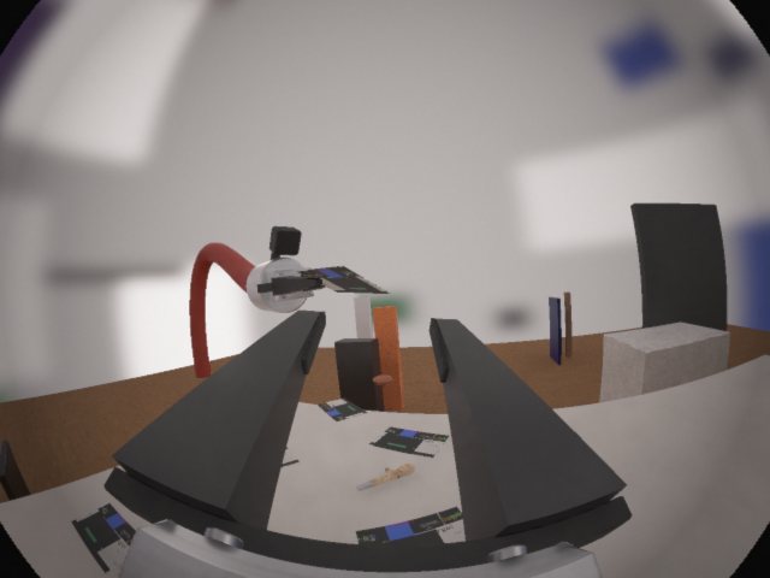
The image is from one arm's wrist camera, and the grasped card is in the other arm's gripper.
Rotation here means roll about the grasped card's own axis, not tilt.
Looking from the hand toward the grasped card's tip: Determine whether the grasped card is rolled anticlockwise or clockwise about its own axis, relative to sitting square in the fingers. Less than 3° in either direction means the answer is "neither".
Anticlockwise
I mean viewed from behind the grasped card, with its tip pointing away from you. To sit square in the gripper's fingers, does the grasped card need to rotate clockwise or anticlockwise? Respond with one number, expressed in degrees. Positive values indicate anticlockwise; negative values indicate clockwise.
-30
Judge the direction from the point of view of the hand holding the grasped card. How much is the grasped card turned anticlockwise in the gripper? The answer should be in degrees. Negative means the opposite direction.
30
